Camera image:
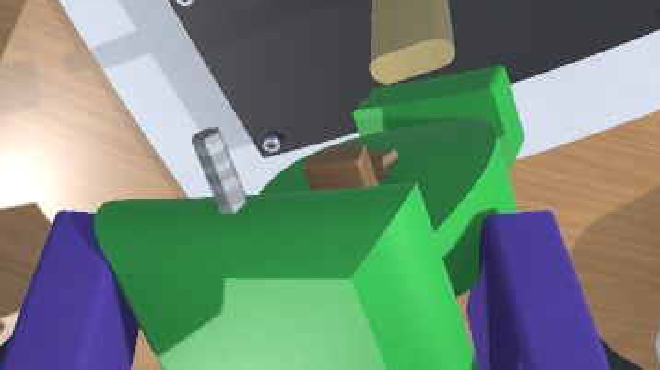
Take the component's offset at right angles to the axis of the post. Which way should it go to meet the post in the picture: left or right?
Left

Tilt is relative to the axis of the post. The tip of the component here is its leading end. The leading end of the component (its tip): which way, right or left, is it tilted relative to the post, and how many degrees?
Right, 19°

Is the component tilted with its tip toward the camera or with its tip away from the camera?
It's tilted 12° with its tip away from the camera.

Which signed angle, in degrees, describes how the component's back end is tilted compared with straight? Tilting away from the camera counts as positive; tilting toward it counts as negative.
-12°

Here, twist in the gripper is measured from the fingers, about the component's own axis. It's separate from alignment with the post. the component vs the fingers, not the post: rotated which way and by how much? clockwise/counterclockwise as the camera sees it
counterclockwise, 21°

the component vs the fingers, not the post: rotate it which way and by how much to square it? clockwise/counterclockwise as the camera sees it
clockwise, 21°

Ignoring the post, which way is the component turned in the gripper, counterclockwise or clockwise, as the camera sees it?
It's turned counterclockwise in the gripper.
